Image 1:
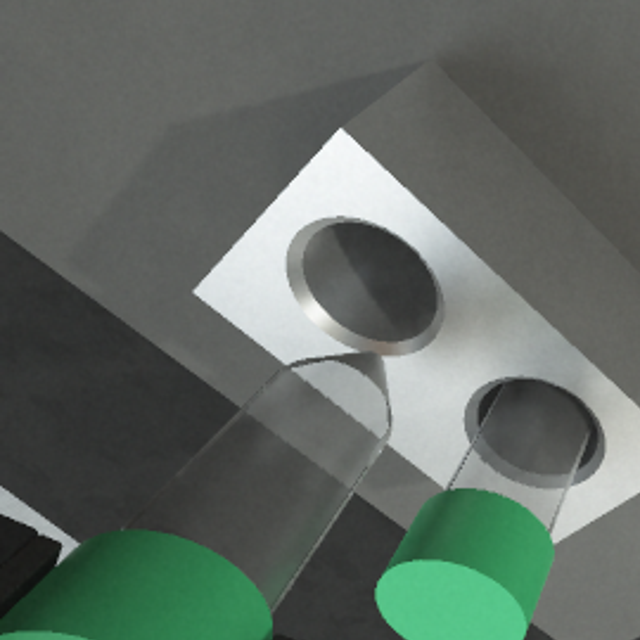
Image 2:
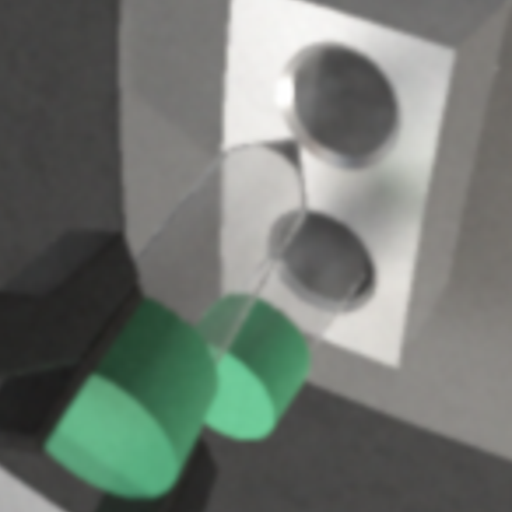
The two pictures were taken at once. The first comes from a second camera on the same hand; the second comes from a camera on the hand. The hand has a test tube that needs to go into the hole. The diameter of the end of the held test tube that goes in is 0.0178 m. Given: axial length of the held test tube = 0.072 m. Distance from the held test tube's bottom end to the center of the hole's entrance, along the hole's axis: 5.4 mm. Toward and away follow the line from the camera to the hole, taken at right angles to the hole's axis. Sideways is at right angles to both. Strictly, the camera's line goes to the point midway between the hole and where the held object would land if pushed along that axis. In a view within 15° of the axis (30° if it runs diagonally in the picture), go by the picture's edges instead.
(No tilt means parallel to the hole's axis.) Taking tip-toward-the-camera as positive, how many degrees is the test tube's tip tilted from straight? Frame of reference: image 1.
-9 degrees
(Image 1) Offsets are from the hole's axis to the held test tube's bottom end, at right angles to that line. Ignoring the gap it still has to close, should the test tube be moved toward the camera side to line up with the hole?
Yes
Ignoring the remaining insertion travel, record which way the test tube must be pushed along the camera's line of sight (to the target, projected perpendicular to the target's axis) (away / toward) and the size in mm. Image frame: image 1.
Toward, 7 mm
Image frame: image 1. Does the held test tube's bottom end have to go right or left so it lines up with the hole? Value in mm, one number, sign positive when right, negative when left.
-7
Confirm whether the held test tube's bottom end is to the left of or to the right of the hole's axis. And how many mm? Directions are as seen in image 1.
Right, 7 mm
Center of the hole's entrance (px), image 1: [365, 290]
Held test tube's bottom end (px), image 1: [370, 363]
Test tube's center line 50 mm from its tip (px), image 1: [207, 562]
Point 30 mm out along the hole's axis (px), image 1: [266, 402]
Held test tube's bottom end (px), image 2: [289, 148]
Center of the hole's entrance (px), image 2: [337, 107]
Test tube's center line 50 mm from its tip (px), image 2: [169, 319]
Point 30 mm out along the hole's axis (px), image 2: [250, 187]
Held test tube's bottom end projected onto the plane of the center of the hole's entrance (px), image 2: [303, 135]
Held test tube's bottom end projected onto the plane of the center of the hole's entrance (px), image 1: [384, 345]
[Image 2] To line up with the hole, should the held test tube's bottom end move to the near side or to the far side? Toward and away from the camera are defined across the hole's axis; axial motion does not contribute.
Near side
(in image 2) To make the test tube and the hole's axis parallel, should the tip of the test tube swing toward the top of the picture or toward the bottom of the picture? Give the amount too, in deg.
Down, 6°
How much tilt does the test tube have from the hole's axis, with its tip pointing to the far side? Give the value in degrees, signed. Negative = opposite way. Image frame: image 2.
7
